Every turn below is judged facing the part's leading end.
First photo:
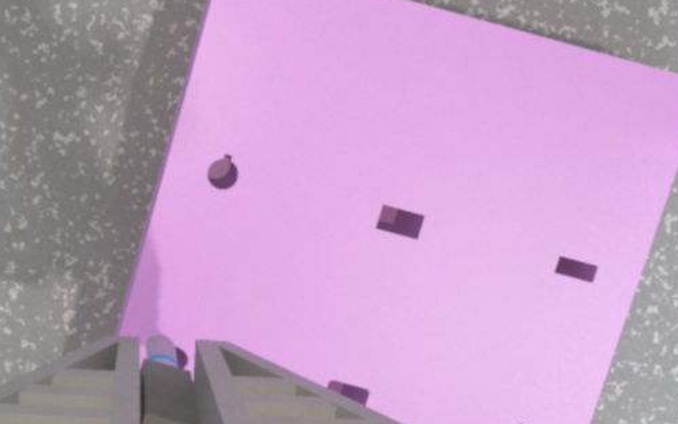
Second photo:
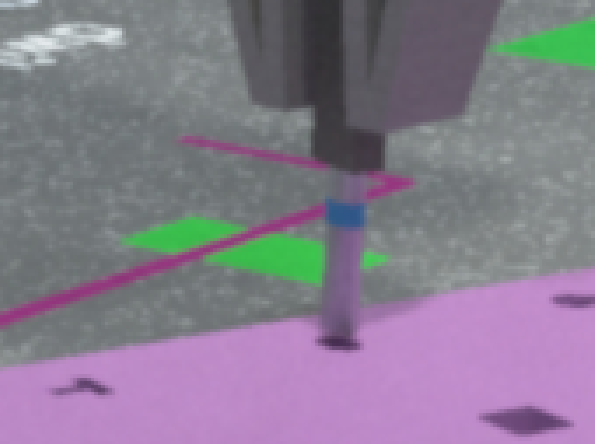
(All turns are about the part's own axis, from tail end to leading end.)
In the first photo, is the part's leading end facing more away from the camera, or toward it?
Away
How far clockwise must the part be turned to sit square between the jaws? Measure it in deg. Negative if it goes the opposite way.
14
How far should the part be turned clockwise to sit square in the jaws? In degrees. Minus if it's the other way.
14
